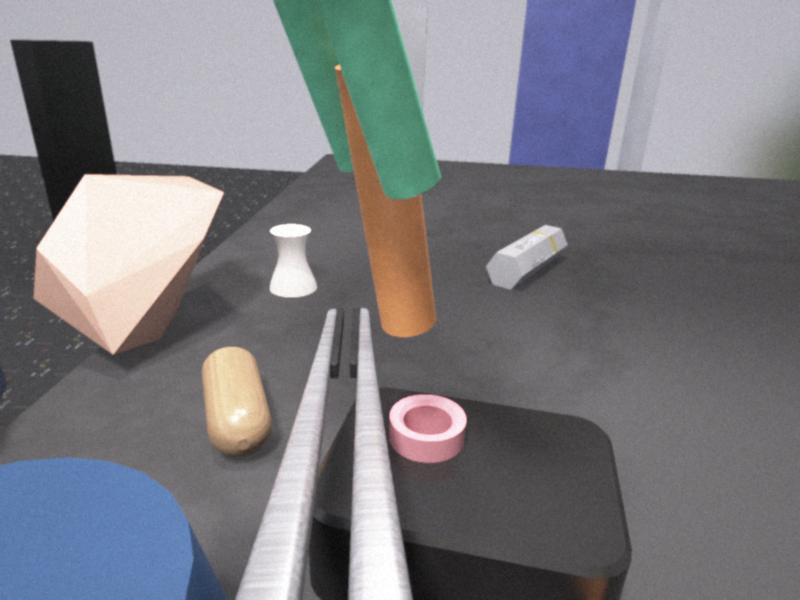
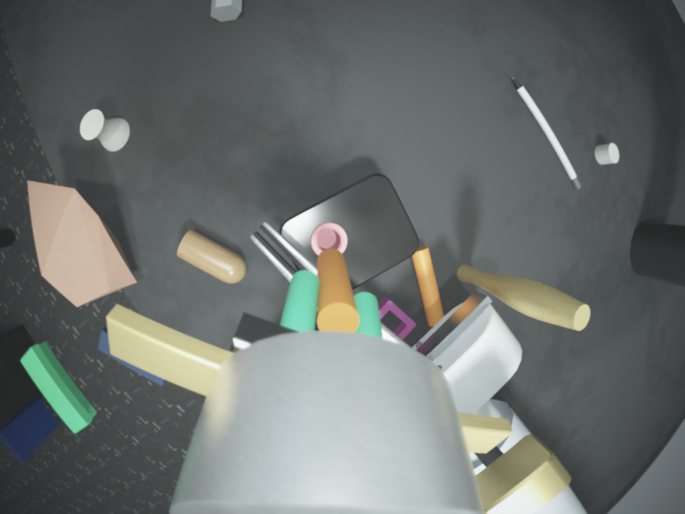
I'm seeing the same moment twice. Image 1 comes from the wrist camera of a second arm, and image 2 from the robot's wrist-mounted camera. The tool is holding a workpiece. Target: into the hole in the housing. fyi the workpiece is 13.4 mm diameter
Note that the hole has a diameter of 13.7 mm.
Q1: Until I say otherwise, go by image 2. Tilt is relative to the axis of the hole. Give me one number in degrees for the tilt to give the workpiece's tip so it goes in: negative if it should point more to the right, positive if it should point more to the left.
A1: +3°
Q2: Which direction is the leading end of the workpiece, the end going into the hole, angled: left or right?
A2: right
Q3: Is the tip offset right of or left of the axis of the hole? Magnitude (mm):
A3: left, 2.4 mm
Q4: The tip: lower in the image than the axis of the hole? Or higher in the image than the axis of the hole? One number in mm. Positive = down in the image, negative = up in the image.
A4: +7.4
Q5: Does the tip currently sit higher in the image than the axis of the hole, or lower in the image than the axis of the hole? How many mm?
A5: lower, 7.4 mm
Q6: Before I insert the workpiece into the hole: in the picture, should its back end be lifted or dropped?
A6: Lifted
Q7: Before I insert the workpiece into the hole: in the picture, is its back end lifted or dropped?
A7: Dropped
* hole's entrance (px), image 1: (428, 416)
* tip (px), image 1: (408, 321)
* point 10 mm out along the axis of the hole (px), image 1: (430, 386)
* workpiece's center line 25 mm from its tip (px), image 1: (394, 227)
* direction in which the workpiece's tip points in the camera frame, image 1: [0.12, 0.85, 0.51]
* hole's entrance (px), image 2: (329, 241)
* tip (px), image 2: (330, 261)
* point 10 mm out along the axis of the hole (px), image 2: (331, 242)
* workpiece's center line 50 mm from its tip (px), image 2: (336, 308)
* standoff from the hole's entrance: 31.3 mm
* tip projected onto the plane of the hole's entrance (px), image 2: (325, 253)
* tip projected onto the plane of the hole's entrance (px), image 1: (404, 425)
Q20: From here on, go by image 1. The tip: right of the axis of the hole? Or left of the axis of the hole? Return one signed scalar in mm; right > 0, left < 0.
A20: -6.4
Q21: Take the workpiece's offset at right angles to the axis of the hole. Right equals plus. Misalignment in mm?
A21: -6.4 mm
